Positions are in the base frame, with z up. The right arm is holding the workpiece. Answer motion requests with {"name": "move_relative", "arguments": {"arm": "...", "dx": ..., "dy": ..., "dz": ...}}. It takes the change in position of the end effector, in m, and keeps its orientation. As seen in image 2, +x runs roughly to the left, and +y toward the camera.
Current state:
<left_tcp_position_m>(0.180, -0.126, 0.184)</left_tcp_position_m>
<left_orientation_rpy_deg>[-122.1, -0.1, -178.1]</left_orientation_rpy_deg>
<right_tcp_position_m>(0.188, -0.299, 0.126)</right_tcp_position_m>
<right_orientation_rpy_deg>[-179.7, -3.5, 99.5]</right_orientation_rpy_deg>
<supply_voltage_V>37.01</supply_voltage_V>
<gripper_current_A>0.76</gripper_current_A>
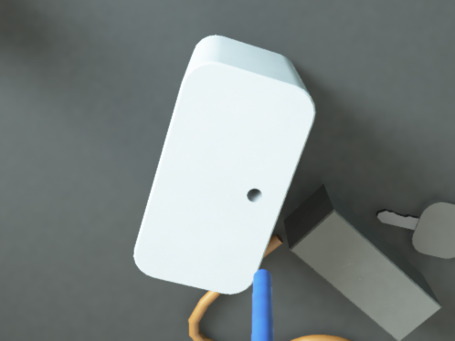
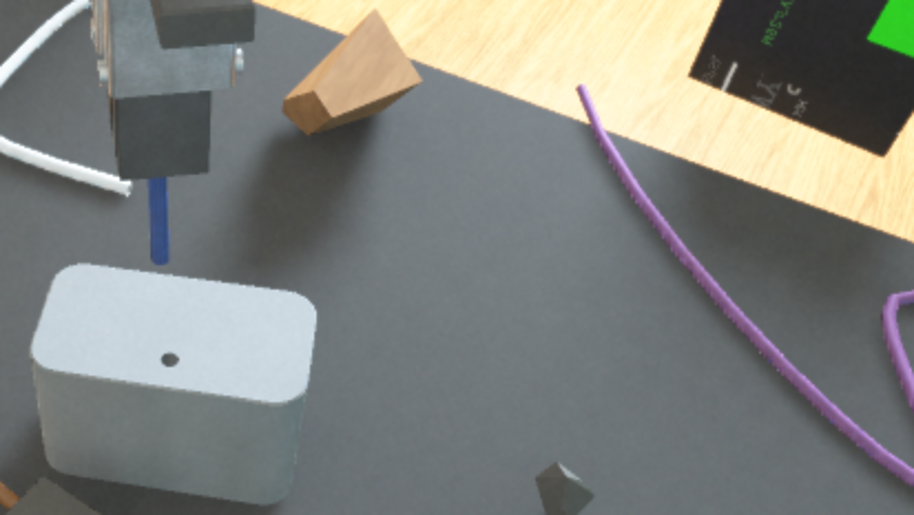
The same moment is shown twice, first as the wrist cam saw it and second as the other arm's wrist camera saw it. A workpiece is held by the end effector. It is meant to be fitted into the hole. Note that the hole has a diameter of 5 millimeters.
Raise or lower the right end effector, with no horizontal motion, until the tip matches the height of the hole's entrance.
{"name": "move_relative", "arguments": {"arm": "right", "dx": 0.000, "dy": 0.000, "dz": -0.040}}

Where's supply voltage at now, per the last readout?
37.01 V
